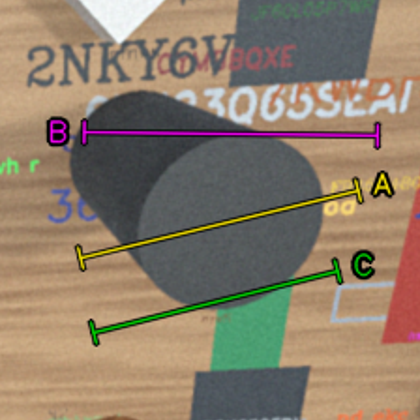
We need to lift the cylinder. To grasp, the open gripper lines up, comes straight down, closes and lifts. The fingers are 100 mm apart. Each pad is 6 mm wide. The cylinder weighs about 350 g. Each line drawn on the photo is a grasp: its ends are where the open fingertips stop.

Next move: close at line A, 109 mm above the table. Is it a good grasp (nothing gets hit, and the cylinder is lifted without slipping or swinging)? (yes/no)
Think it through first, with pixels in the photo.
Open fingertips: [80, 258] and [358, 190]
Way in: clear.
The fingers overlap it by 7 mm from their tips.
Width at the pads: 64 mm
Once gripped, the pads press on it head-on.
Weight: about 350 g
Center of mass: [173, 185], 2 mm horizontally from the middle of where it's gripped
The pads can hold that.
Answer: yes
